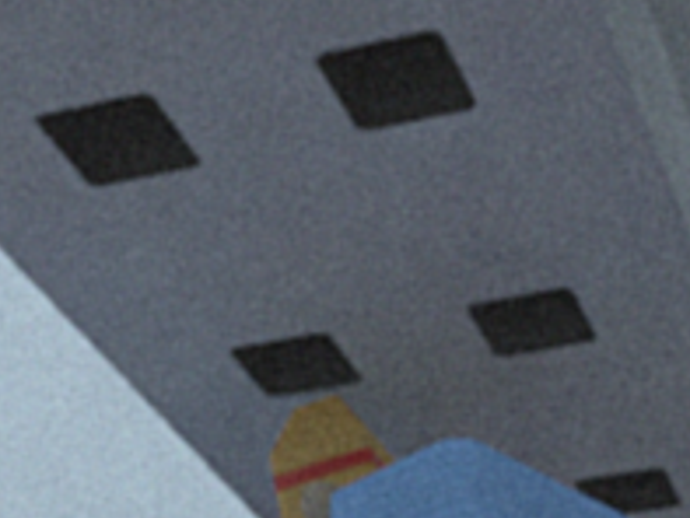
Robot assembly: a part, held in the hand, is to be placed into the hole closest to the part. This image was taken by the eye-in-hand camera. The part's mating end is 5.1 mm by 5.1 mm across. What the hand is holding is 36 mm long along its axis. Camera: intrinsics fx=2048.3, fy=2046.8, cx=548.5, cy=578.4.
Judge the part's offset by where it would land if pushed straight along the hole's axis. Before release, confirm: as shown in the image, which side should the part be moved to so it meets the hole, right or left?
Left
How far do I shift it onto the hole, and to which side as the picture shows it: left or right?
1 mm to the left
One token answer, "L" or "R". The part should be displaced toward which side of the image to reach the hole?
L
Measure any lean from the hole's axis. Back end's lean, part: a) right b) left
a
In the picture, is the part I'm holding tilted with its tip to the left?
Yes
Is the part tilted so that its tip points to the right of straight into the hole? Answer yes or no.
no
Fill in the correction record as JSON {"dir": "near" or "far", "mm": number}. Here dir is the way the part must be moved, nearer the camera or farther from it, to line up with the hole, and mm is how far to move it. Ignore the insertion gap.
{"dir": "near", "mm": 2}
